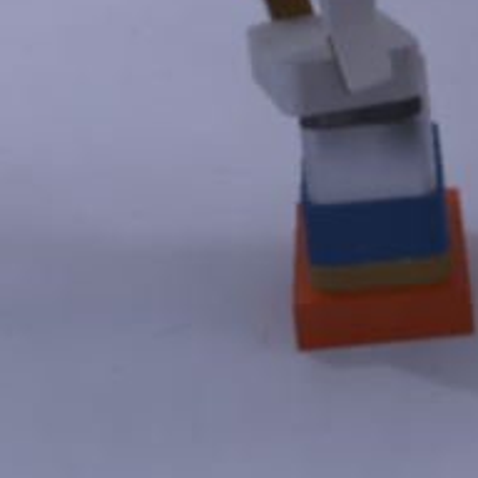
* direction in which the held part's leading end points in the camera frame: [0.09, 0.96, 0.27]
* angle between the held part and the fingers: 12°
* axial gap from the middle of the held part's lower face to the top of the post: 4 mm
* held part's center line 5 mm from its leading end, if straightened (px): (334, 68)
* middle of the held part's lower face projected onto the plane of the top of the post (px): (337, 97)
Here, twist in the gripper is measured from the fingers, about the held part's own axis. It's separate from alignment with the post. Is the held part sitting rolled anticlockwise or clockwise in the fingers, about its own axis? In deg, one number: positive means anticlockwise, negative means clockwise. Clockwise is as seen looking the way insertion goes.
-6
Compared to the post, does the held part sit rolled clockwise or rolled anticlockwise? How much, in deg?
anticlockwise, 13°
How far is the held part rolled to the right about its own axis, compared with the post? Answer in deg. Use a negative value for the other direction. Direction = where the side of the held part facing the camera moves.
13
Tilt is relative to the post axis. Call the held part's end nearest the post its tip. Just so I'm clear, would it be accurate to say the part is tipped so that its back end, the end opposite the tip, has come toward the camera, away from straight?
No
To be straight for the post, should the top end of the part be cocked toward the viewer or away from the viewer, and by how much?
Toward the viewer, 7°
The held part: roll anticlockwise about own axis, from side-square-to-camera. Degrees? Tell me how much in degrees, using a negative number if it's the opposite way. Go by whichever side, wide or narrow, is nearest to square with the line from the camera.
11
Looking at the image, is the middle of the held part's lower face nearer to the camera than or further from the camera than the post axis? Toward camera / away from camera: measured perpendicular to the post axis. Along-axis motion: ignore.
nearer
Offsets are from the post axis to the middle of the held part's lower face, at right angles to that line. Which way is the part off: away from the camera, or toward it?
toward
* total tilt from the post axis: 7°
